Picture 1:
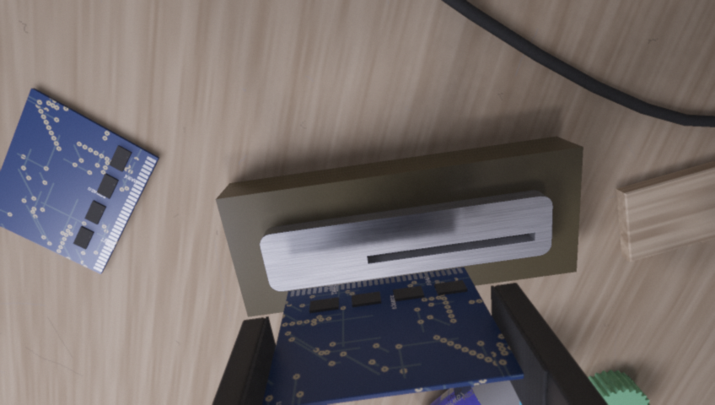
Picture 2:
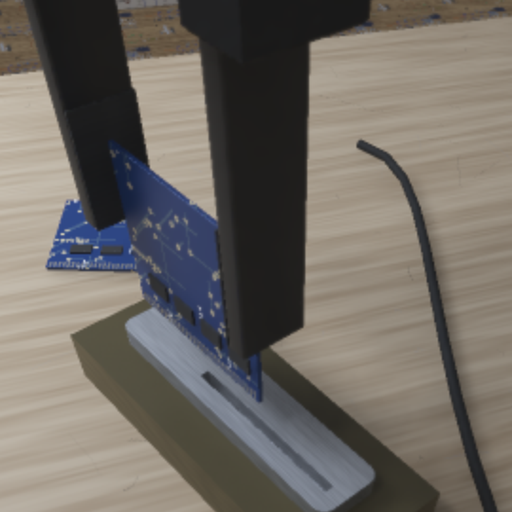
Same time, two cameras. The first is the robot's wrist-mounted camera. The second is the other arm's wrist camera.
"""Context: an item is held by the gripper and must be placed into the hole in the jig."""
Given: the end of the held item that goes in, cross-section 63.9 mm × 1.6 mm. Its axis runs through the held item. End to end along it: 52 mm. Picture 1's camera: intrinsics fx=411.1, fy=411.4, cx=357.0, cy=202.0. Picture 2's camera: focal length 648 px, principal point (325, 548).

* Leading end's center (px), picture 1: (376, 280)
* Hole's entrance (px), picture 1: (450, 248)
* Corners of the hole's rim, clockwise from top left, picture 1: (366, 255), (535, 232), (535, 240), (367, 264)
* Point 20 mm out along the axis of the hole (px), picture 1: (465, 274)
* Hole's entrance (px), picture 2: (263, 428)
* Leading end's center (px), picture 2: (200, 347)
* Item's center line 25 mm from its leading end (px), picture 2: (190, 281)
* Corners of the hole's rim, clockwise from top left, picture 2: (200, 375), (208, 370), (333, 486), (325, 492)
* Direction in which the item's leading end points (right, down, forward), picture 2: [-0.05, 0.51, 0.86]
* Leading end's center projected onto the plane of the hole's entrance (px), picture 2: (205, 378)
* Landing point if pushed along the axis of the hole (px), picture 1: (373, 262)
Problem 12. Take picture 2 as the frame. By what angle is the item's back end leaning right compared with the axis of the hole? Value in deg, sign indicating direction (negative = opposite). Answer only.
0
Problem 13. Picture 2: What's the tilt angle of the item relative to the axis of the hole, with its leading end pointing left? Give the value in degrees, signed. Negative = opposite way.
0
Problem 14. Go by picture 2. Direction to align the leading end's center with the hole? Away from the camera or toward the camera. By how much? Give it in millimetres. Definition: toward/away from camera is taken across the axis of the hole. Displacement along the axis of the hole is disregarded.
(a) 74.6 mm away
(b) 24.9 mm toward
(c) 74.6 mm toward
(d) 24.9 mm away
b
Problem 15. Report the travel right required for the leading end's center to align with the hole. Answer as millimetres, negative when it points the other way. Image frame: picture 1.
+30.3
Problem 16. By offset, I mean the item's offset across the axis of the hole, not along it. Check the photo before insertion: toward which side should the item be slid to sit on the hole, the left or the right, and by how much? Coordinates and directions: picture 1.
The right, 30.3 mm
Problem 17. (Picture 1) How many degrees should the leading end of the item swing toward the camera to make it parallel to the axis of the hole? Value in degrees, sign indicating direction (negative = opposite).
0
